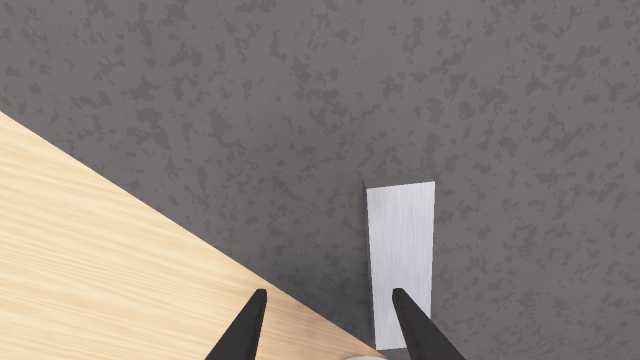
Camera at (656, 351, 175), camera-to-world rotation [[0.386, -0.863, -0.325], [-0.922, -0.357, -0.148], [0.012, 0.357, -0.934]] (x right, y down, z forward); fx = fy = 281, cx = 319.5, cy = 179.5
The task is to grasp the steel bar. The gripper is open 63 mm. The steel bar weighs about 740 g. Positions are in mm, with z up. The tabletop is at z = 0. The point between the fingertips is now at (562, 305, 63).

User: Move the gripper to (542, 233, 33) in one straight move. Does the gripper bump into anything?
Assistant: No
